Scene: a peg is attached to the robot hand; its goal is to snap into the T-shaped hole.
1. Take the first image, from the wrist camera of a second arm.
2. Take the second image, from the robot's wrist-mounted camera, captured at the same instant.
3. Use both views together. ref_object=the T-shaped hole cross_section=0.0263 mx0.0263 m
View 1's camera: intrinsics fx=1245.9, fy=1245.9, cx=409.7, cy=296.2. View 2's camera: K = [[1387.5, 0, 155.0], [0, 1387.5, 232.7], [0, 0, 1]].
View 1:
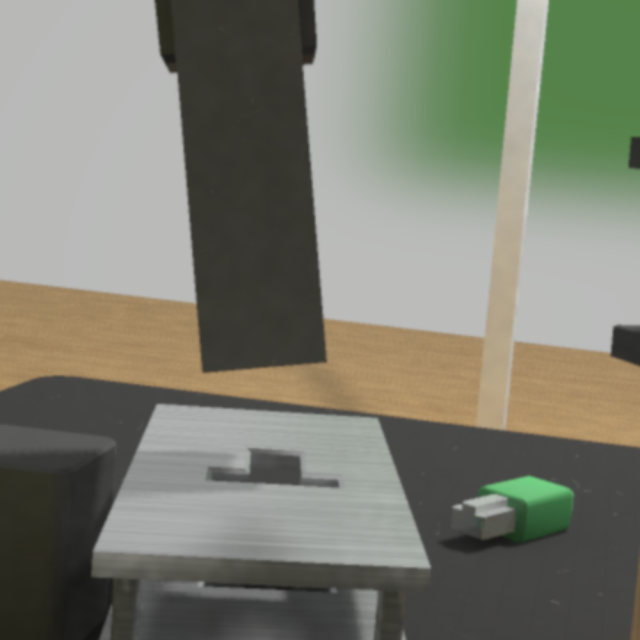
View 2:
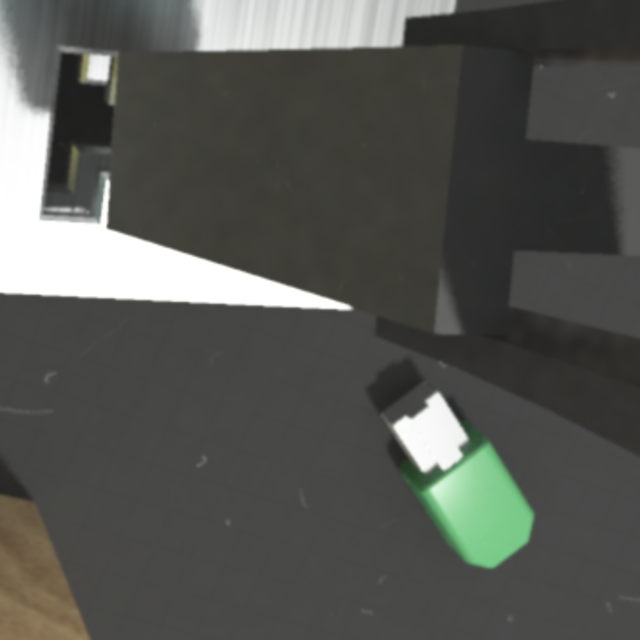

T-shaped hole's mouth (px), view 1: (275, 466)
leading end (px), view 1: (265, 363)
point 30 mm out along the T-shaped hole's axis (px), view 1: (286, 326)
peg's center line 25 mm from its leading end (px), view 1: (255, 245)
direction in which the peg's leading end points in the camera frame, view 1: [0.08, 1.00, 0.03]
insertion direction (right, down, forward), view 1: [-0.09, 0.99, 0.12]
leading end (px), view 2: (192, 147)
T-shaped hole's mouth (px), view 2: (133, 142)
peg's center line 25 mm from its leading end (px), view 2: (270, 157)
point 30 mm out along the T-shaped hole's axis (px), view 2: (185, 184)
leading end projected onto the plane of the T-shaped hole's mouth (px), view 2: (154, 120)
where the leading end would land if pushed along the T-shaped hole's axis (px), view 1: (258, 461)
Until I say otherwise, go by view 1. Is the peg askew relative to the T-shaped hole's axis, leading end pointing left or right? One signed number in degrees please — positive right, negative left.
9.0
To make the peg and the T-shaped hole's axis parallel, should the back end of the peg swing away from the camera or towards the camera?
towards
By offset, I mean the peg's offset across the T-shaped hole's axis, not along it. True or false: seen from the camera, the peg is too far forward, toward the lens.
False
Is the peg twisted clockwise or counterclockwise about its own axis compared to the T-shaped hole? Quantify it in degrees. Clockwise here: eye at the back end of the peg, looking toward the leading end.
0.0°
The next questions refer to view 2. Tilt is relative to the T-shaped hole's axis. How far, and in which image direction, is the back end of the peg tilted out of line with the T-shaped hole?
7.5° to the right
